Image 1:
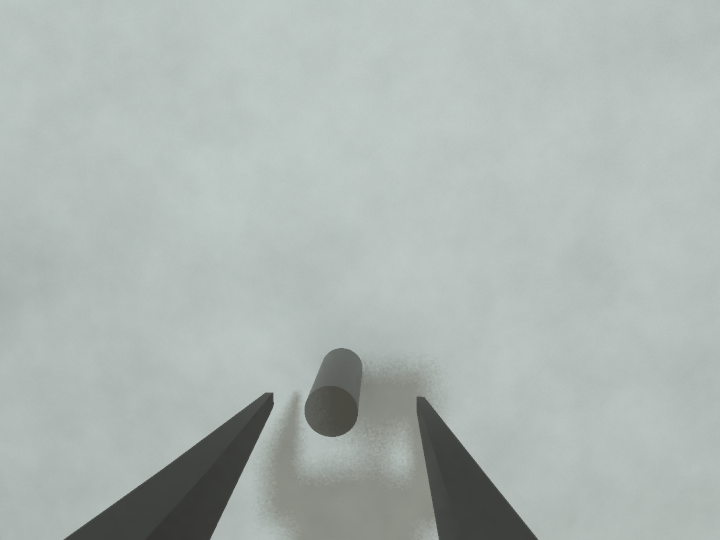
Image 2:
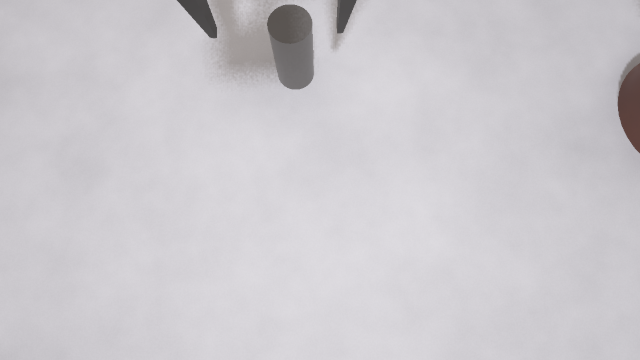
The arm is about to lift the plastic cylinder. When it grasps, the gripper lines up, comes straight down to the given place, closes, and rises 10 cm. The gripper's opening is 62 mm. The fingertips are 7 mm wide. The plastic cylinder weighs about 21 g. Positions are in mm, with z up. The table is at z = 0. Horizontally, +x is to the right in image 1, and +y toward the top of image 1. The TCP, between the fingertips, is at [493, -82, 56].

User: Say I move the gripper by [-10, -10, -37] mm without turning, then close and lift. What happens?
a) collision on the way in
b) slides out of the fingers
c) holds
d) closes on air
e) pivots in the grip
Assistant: c

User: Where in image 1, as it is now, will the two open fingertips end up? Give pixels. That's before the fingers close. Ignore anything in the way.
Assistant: [275, 384] and [389, 387]
